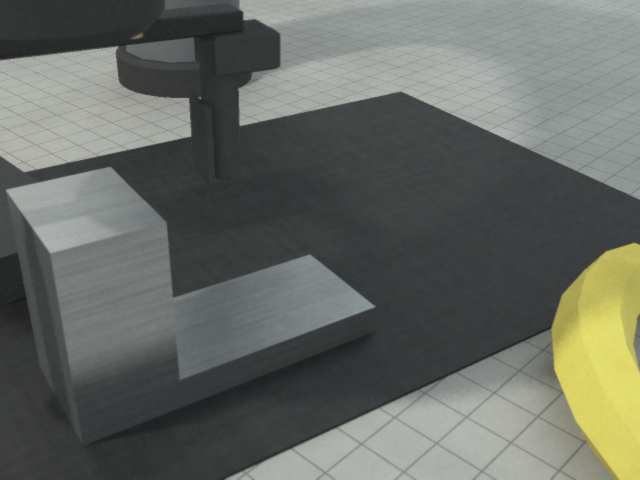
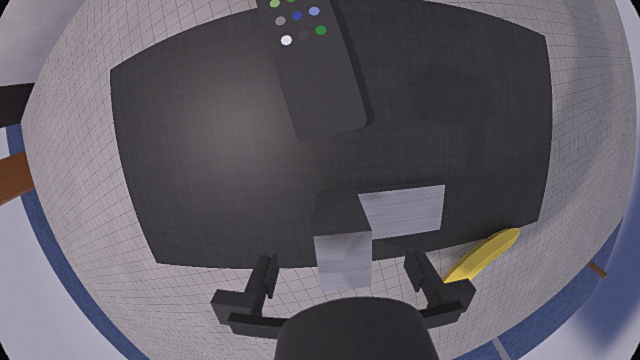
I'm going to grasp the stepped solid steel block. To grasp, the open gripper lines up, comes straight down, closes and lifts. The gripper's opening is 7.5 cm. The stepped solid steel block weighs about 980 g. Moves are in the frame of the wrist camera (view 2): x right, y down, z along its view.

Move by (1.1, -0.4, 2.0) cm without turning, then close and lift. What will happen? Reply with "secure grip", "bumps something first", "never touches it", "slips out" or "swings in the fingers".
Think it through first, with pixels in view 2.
Open fingertips: (299, 246) and (408, 242)
Their height above the table: 4.6 cm
Way in: clear.
The fingers overlap it by 2.1 cm from their tips.
Width at the pads: 3.2 cm
Once gripped, the pads press on it head-on.
Weight: about 980 g
Center of mass: (360, 227), 1.5 cm horizontally from the middle of where it's gripped
The pads can hold that.
Answer: secure grip

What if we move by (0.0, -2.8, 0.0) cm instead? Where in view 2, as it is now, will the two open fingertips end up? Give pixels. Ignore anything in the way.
(276, 215) and (407, 212)

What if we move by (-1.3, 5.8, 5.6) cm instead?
(278, 298) and (362, 298)

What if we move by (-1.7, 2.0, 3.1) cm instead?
(265, 271) and (366, 270)
